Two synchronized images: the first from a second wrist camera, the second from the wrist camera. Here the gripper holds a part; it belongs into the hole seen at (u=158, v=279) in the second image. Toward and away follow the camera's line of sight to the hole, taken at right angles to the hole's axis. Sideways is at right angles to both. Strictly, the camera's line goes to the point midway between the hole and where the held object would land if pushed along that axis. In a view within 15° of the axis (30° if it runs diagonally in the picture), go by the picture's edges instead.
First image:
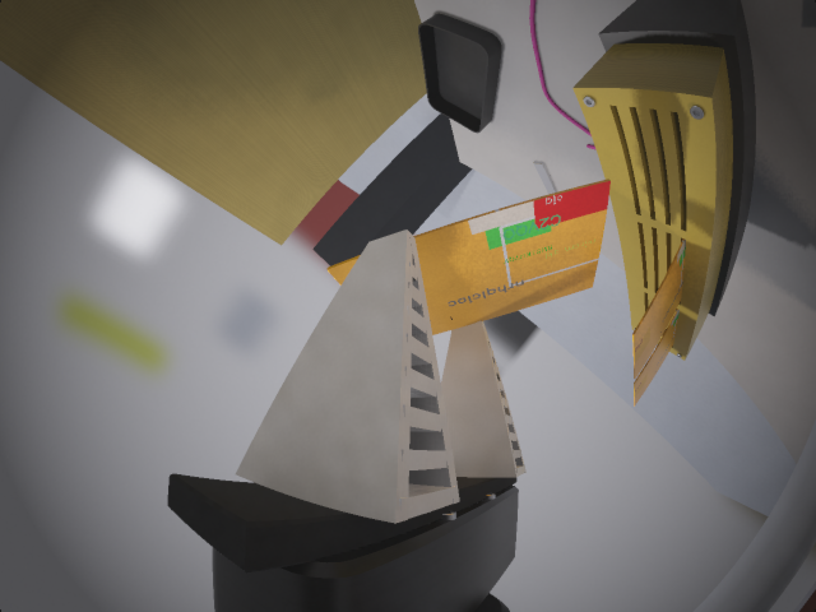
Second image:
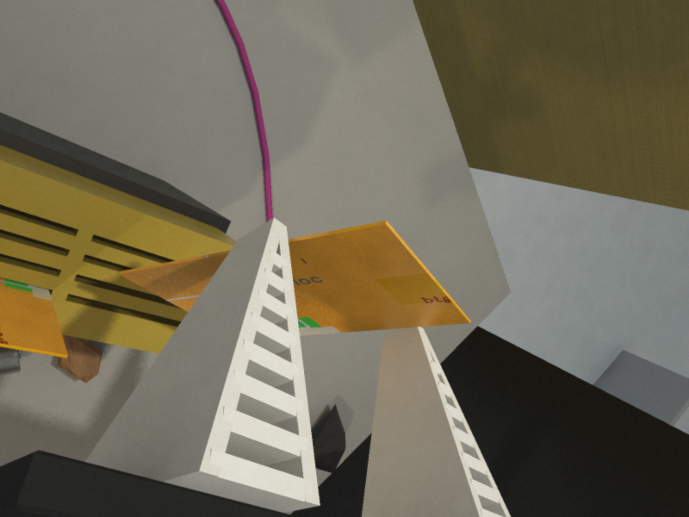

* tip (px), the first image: (601, 242)
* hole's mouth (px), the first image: (646, 170)
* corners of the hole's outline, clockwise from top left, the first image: (628, 106), (635, 107), (655, 220), (650, 218)
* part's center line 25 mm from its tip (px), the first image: (536, 261)
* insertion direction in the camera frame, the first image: [0.65, -0.76, -0.01]
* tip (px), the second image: (186, 309)
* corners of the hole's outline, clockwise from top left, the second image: (85, 254), (221, 294), (219, 300), (82, 261)
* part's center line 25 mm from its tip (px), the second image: (244, 302)
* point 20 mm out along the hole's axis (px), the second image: (172, 296)
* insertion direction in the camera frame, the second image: [-0.55, -0.29, 0.79]
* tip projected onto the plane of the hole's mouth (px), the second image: (154, 272)
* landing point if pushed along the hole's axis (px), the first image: (642, 173)

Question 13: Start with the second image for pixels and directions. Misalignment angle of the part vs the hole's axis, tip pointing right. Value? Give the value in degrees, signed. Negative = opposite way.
-29

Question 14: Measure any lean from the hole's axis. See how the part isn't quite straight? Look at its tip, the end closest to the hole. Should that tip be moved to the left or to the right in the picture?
Right

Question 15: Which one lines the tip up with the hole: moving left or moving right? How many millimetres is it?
0.9 mm right

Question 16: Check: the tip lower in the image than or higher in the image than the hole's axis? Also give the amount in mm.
2.9 mm higher

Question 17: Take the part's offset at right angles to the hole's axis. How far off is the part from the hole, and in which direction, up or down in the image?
2.9 mm up

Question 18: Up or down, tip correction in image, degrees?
Up 17°

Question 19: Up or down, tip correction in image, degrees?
Up 17°

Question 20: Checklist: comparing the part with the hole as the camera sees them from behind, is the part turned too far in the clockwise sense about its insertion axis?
Yes

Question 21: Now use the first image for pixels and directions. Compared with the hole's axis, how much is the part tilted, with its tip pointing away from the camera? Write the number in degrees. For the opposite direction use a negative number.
-1
